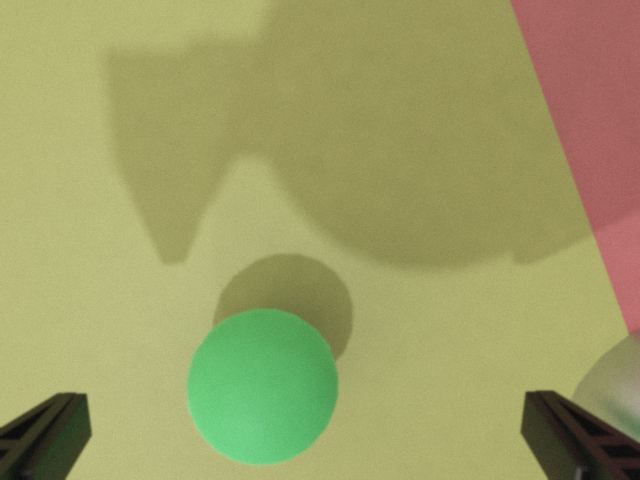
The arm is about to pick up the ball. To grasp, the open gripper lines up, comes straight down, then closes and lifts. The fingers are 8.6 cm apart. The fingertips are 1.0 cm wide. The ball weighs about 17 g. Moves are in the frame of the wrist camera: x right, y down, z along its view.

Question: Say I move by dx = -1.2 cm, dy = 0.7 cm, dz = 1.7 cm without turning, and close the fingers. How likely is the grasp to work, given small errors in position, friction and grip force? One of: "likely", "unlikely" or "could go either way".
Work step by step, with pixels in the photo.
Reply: Open fingertips: (68, 420) and (443, 418)
Their height above the table: 3.3 cm
Way in: clear.
The fingers overlap it by 0.5 cm from their tips.
They meet a corner or a slope.
That's too steep for friction to hold.
Answer: unlikely

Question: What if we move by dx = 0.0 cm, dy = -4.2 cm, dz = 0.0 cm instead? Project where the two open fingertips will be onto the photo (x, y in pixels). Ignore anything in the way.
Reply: (90, 202) and (521, 203)
